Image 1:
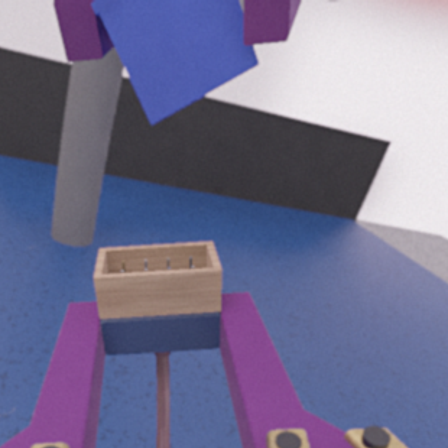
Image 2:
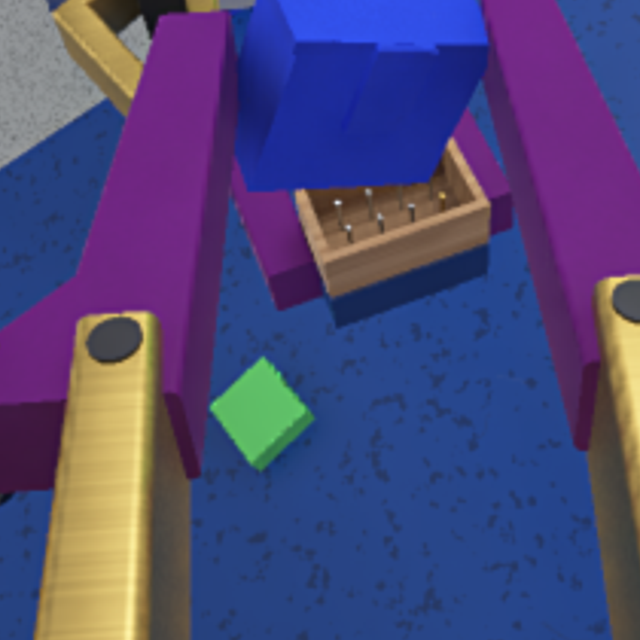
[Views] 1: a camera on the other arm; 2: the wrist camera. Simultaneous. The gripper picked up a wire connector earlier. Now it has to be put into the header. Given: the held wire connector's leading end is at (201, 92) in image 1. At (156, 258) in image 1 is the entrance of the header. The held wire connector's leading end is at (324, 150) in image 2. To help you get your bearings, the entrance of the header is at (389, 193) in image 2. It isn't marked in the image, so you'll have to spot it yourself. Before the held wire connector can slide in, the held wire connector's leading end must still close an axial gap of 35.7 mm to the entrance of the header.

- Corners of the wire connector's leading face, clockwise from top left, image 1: (151, 116), (247, 61), (260, 64), (151, 125)
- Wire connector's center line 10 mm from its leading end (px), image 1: (183, 48)
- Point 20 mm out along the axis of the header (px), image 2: (382, 121)
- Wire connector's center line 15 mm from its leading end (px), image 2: (357, 70)
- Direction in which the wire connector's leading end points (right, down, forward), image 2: [-0.31, 0.73, 0.61]
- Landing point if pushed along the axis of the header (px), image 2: (347, 284)
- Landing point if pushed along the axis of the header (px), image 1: (201, 234)
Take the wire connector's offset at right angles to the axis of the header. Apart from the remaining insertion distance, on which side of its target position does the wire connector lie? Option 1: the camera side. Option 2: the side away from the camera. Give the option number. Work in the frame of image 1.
2
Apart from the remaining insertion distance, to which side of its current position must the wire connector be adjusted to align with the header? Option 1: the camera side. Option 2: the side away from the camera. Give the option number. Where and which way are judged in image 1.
1
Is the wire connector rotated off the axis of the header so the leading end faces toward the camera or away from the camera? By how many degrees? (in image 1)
1 deg away
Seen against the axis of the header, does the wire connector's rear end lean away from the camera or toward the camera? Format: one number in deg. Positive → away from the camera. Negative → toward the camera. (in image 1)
-1
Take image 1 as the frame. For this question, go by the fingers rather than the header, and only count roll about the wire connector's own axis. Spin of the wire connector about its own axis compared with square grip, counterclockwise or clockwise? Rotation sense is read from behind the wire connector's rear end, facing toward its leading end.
Counterclockwise
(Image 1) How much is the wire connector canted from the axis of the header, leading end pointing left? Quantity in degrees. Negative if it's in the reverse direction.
-24
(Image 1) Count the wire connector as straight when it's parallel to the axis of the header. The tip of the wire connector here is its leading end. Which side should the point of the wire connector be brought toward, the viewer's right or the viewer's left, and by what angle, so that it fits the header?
The viewer's left, 24°
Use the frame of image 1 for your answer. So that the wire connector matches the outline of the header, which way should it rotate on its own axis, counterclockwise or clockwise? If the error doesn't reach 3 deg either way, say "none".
none
